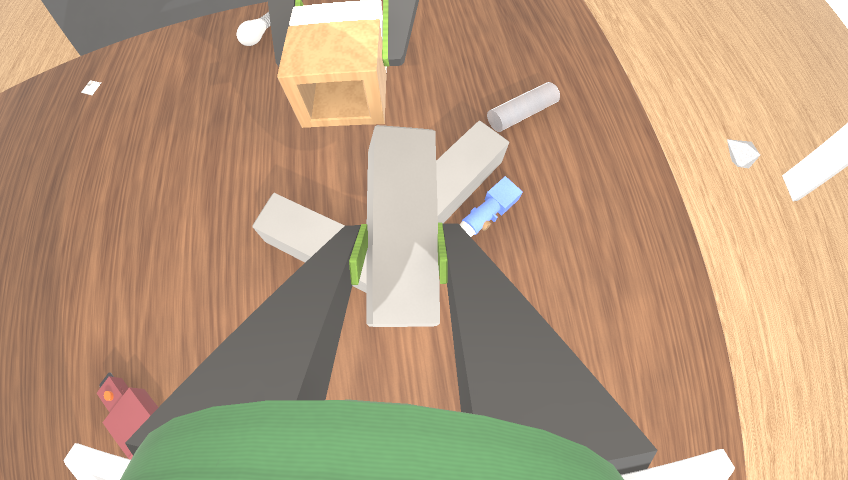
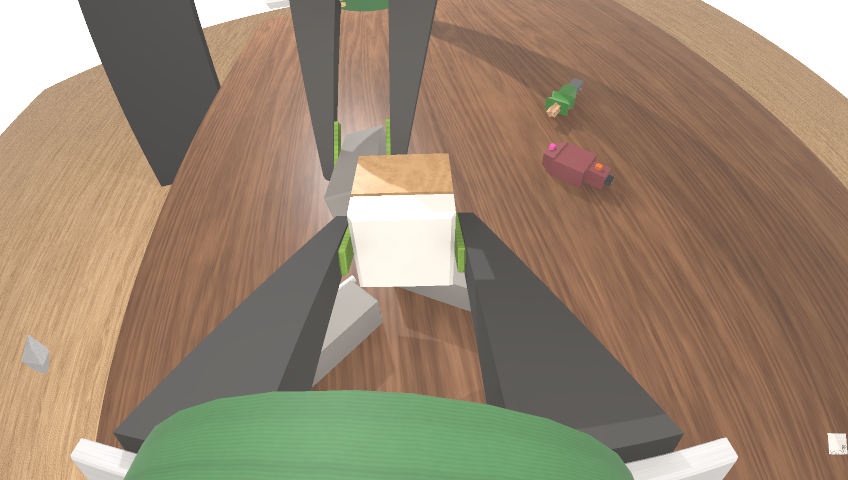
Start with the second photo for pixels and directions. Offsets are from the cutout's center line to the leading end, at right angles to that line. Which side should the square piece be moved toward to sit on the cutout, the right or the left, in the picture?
right
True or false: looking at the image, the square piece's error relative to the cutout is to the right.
False
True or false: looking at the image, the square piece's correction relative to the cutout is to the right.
True
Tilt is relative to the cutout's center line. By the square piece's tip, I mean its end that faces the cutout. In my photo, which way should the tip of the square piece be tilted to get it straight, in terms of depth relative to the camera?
Away from the camera
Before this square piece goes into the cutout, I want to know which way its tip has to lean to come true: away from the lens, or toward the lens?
Away from the lens
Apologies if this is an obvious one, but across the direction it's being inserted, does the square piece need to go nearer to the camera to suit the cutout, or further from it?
nearer
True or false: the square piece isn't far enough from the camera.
False
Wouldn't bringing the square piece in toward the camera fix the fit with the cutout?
Yes
